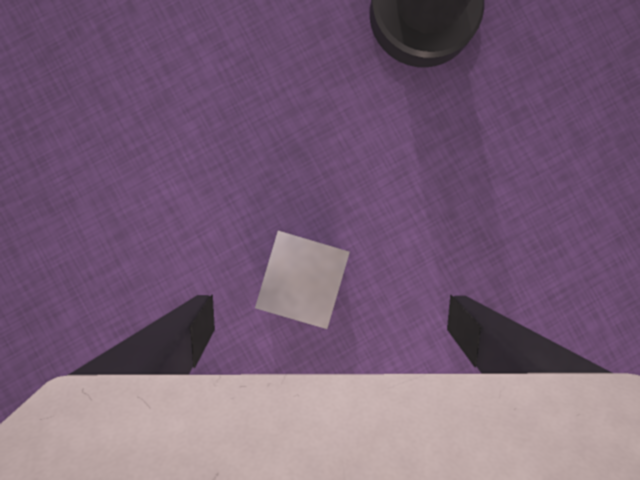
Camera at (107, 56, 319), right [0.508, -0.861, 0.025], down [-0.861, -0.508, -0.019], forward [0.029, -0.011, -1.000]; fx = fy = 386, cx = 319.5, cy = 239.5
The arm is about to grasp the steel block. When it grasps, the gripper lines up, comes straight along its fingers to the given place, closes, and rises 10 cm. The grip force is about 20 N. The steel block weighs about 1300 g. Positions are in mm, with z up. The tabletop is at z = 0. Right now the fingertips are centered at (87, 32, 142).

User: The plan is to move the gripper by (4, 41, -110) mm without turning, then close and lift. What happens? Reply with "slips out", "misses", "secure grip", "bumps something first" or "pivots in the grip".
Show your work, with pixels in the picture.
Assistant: Open fingertips: (205, 254) and (350, 254)
Their height above the table: 32 mm
Way in: clear.
The fingers overlap it by 37 mm from their tips.
Width at the pads: 48 mm
Once gripped, the pads press on it head-on.
Weight: about 1300 g
Center of mass: (303, 276)
The pads can hold that.
Answer: secure grip

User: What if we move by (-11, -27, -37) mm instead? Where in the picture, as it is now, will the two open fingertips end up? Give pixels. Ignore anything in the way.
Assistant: (263, 344) and (456, 344)

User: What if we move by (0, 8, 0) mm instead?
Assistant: (198, 303) and (433, 303)
